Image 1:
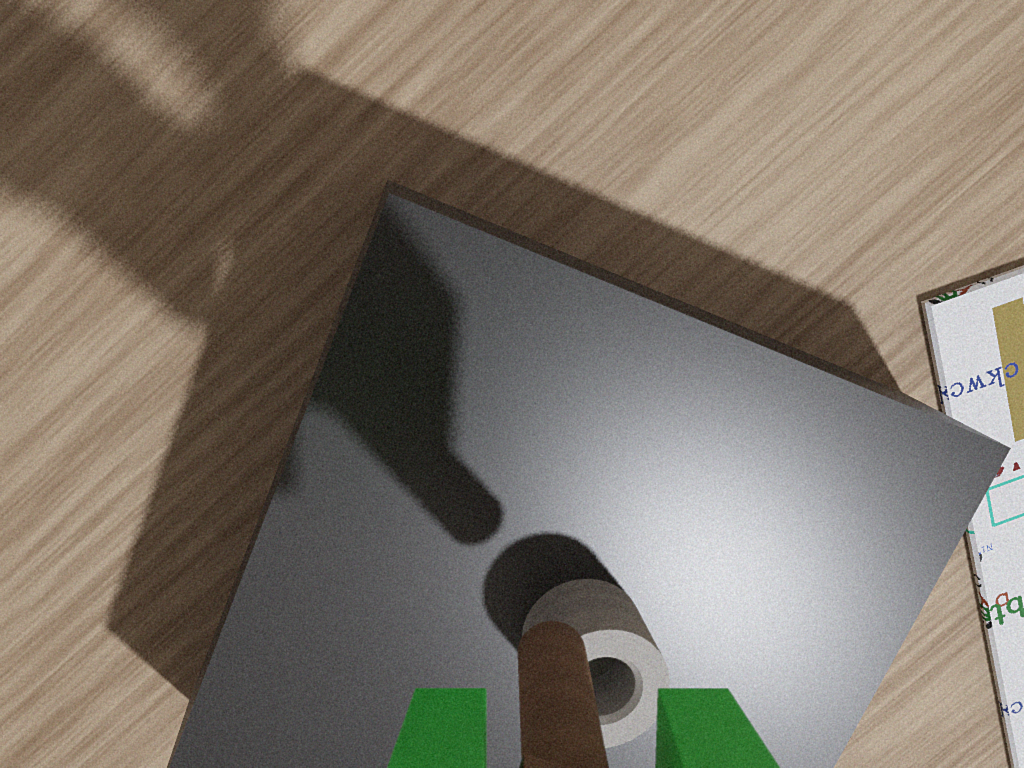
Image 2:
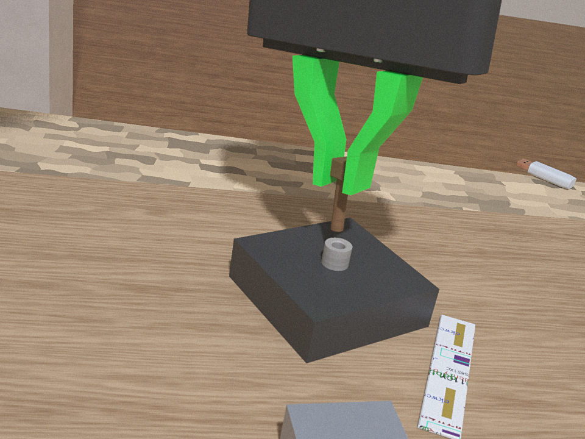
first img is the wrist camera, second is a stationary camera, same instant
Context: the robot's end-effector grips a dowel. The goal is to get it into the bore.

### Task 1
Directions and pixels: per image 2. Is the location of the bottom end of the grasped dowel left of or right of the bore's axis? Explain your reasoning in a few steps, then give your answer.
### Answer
Tip at [336, 229], bore at [338, 244]
Gap along the axis ≈ 3.6 mm
Pushed straight in, it lands at [335, 235]
Its miss has a component of 4.9 px left
Scale that way ≈ 1.78 px/mm
Offset = 4.9 / 1.78 = 2.8 mm
So: left

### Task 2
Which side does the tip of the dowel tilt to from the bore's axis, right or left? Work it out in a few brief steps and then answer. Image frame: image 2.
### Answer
Tip at [336, 229]
30 mm back along its center line: [343, 179]
If it were straight, that would be at [346, 182]
The difference has a component of 3.6 px left
At about 1.82 px/mm, that's 3.6 / 1.82 = 2.0 mm
Its back end leans asin(2.0 / 30) = 4° that way, so its tip points right
So: right

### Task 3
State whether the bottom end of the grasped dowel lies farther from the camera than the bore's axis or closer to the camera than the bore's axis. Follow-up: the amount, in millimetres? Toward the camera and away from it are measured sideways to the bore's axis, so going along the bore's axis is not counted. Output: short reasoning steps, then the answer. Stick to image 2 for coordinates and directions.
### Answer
Image 2: tip at [336, 229], bore at [338, 244]
Image 1: tip at [551, 651], bore at [604, 690]
Let g be the gap along the axis, d the offset away from image 2's camera, and s the offset to the right in image 2
s ≈ -2.7 mm
In image 2 it looks 8.0 mm out along the axis: 0.87 g + 0.49 d = 8.0
In image 1 it looks -5.7 mm out along the axis: 0.59 g - 0.8 d - 0.08 s = -5.7
Solving: g = 3.6 mm, d = 10.0 mm
So: farther, 10.0 mm

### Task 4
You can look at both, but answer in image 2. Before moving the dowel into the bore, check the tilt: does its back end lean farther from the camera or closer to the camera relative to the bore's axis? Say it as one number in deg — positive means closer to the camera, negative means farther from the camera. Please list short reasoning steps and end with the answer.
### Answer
If it were straight, the dowel would be seen about 62° from end-on
It's seen about 70° from end-on
Its back end leans 70 - 62 = 8° farther from the camera, so its tip points closer to the camera
So: -8
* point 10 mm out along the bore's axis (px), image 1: [626, 745]
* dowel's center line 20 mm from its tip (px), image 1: [563, 755]
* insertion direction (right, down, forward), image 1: [-0.12, -0.26, 0.96]
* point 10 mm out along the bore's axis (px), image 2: [341, 229]
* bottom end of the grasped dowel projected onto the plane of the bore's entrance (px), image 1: [545, 633]

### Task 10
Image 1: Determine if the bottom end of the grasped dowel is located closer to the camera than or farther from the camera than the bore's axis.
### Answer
closer

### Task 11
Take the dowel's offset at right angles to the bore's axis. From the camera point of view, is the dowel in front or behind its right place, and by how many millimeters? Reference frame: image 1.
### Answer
In front, 9.6 mm
